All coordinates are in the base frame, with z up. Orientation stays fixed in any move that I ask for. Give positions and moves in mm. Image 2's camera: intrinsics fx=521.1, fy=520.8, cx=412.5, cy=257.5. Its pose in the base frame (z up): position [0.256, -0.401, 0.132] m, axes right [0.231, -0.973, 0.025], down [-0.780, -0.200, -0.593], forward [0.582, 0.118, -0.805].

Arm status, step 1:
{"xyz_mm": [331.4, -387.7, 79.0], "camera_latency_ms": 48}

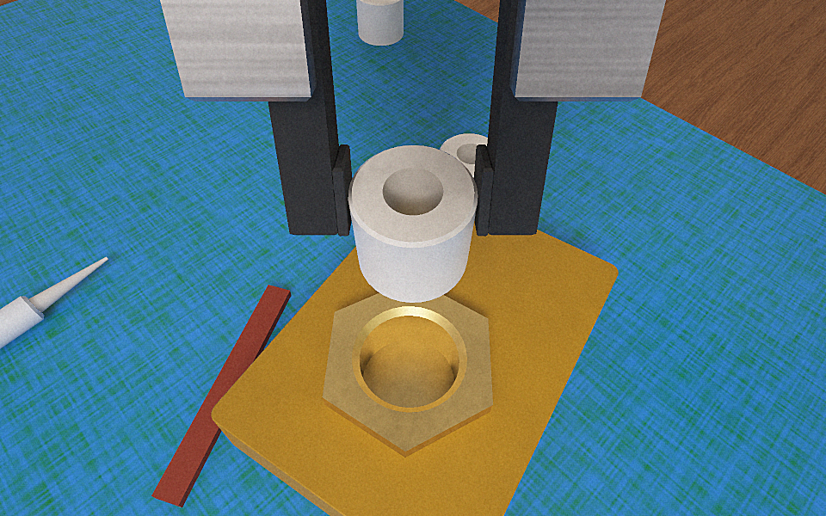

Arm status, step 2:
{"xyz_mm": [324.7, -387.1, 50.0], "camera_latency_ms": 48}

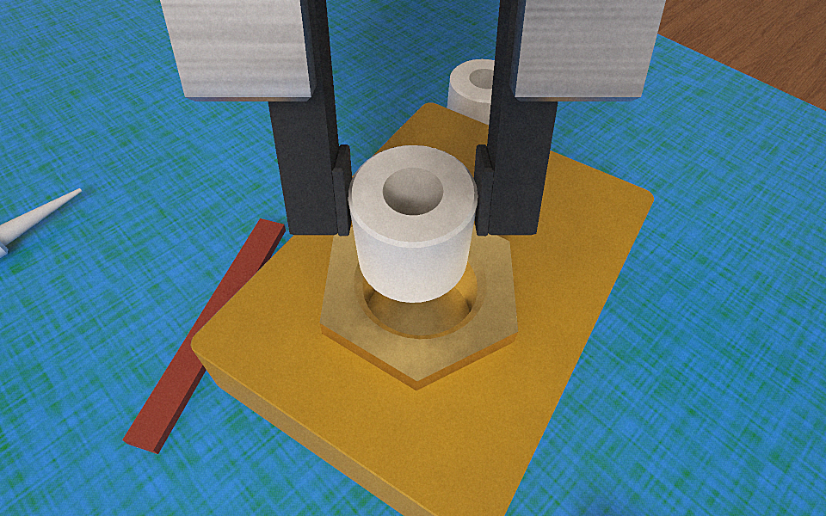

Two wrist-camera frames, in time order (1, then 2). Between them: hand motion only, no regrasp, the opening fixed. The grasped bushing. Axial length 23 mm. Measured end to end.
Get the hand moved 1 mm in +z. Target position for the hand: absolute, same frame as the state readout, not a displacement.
[324.7, -387.1, 51.0]

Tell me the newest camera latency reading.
48 ms
